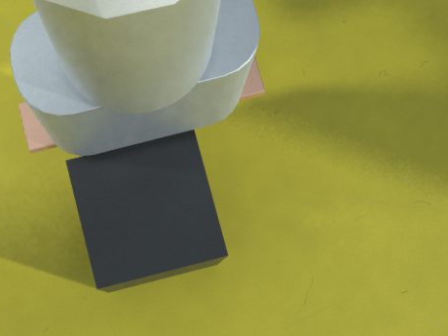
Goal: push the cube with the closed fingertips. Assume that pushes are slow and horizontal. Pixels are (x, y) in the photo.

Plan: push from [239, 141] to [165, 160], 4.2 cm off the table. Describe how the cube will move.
It slides, and turns counterclockwise by about 20° (seen from above).
